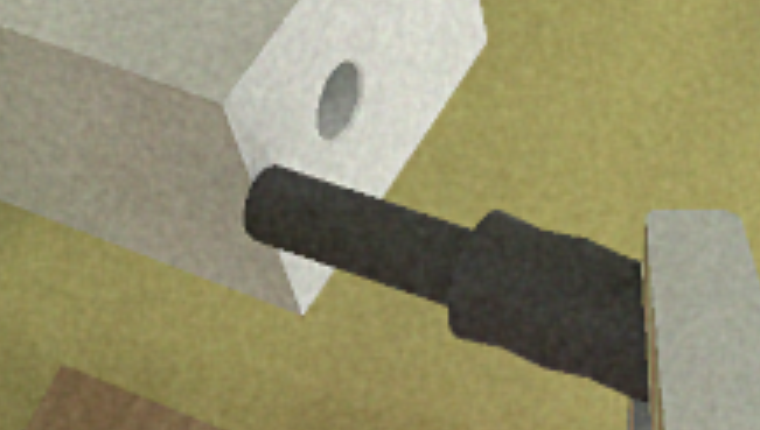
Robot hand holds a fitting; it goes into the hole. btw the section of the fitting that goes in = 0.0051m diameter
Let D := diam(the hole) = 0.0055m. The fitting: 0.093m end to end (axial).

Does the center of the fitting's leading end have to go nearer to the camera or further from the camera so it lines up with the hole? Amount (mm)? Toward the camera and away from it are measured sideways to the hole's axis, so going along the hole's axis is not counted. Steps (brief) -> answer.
Tip at (263, 202), hole at (341, 101)
Gap along the axis ≈ 0.2 mm
Pushed straight in, it lands at (260, 200)
Its miss has a component of 45.1 px nearer to the camera
Scale that way ≈ 7.29 px/mm
Offset = 45.1 / 7.29 = 6.2 mm
=> Further, 6.2 mm
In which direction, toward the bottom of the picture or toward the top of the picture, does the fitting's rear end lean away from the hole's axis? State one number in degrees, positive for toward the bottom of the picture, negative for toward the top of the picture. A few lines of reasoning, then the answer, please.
Tip at (263, 202)
20 mm back along its center line: (541, 295)
If it were straight, that would be at (536, 301)
The difference has a component of 7.3 px toward the top of the picture
At about 16.14 px/mm, that's 7.3 / 16.14 = 0.5 mm
Its rear end leans asin(0.5 / 20) = 1° that way, so its tip points toward the bottom of the picture
=> -1
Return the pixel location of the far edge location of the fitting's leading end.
(281, 207)
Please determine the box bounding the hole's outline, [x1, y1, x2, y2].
[318, 62, 362, 141]
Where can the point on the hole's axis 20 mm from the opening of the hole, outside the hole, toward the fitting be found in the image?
(605, 192)
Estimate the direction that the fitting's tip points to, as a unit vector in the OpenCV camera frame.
[-0.91, -0.33, 0.26]
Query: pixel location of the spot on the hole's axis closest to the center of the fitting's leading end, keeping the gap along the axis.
(344, 102)
